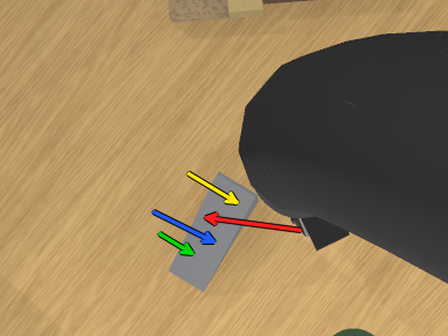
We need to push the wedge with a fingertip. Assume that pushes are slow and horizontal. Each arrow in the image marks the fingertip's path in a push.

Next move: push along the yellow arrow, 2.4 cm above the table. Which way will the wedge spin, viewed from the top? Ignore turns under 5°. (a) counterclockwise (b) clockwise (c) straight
b
